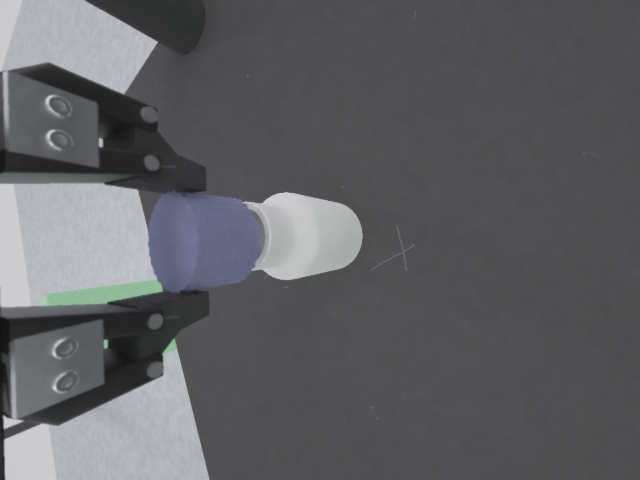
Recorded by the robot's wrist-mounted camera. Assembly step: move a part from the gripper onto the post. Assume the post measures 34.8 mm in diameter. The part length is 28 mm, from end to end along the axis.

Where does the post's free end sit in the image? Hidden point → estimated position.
[244, 236]
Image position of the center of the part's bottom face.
[231, 240]
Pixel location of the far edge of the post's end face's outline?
[221, 237]
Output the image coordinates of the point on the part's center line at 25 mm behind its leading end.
[177, 241]
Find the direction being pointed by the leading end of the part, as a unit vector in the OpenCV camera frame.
[0.59, -0.02, 0.81]
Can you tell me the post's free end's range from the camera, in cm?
14.2 cm
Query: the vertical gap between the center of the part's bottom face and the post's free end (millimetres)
9.1 mm
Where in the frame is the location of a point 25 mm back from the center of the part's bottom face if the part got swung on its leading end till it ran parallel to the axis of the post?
[179, 241]
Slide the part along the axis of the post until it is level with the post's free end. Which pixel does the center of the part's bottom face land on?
[245, 240]
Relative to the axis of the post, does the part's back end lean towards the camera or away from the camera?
away
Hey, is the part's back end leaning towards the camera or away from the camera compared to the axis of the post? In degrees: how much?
away, 4 deg
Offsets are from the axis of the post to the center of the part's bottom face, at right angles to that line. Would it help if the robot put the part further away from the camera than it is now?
Yes
